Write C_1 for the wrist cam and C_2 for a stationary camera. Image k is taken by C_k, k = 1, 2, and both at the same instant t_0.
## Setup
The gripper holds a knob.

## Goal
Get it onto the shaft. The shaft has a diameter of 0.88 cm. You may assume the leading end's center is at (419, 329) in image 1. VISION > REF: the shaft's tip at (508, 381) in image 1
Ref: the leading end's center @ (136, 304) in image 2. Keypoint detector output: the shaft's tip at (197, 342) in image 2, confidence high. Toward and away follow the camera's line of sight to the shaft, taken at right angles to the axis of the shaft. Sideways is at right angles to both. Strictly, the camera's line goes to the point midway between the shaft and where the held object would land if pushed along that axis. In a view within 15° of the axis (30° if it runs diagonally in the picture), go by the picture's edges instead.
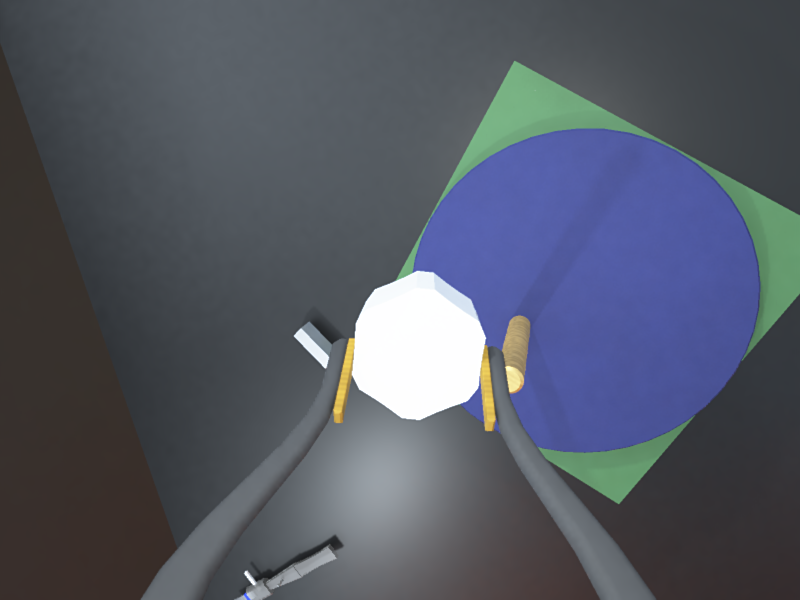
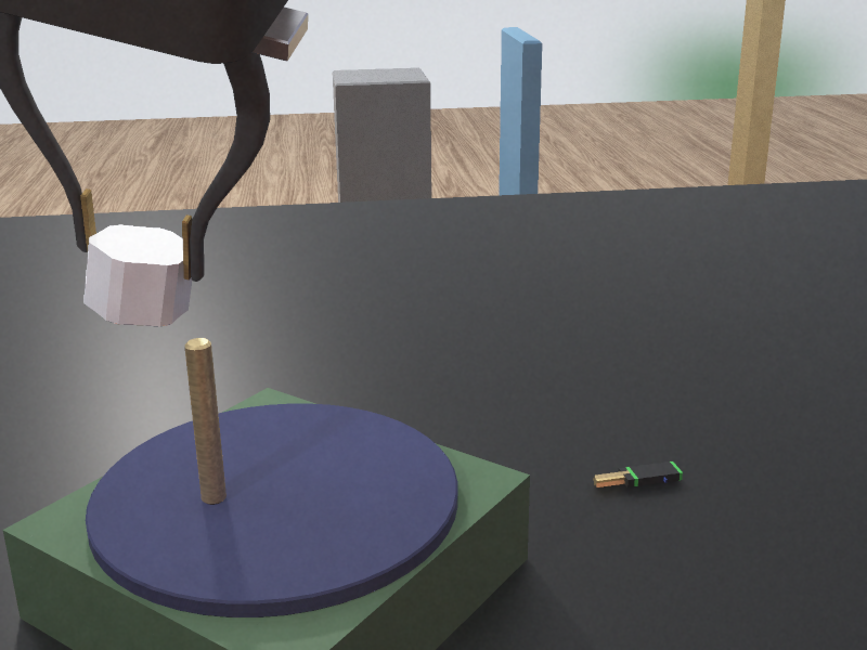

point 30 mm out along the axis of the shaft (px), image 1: (500, 427)
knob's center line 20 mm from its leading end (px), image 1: (418, 352)
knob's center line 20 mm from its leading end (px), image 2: (142, 252)
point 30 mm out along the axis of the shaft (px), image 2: (188, 256)
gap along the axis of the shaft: 6.0 mm
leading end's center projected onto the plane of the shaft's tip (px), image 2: (138, 320)
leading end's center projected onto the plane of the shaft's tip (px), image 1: (423, 323)
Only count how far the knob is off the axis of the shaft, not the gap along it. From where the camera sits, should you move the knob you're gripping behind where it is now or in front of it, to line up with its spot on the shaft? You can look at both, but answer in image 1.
Behind
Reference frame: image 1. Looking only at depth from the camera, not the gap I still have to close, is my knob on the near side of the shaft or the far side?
It's on the near side.
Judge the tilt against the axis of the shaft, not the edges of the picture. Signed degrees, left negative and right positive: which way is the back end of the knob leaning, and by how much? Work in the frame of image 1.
+12°
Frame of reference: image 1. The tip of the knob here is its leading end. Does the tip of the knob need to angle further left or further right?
Further right
